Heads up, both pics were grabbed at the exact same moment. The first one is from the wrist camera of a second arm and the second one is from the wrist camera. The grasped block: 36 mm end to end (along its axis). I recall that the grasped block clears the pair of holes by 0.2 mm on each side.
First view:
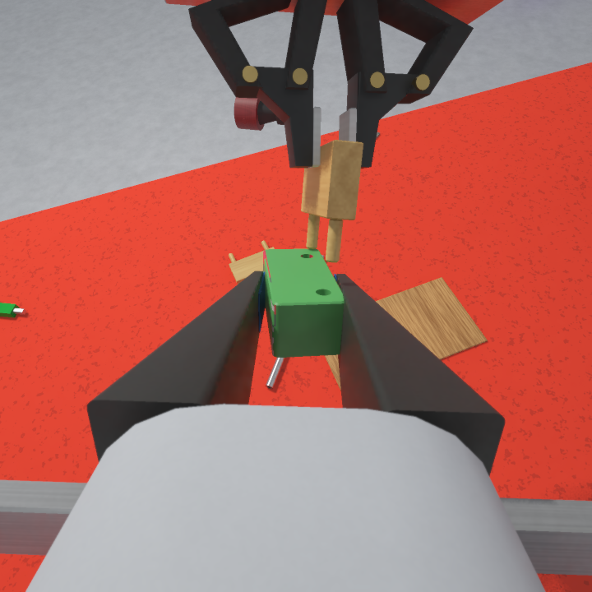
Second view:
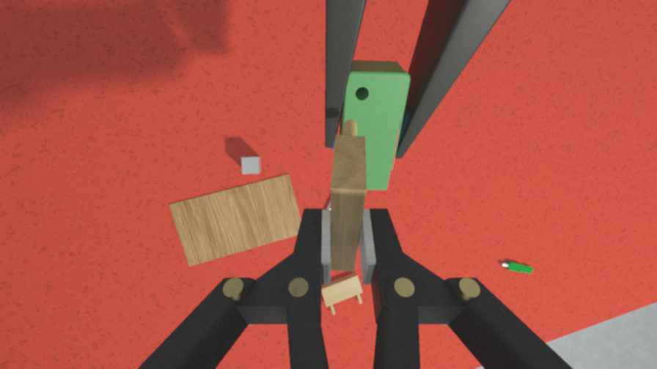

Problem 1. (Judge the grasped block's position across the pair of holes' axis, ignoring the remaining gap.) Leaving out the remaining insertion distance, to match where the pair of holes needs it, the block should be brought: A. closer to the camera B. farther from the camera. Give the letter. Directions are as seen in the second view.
A

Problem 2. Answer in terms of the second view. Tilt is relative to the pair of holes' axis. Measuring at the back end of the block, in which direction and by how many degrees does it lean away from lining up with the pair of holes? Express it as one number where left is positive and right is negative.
+7°

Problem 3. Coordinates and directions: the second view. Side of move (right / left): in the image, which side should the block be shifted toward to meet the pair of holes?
Right

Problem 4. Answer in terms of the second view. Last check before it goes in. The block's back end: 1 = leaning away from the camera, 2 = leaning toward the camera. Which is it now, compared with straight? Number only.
1
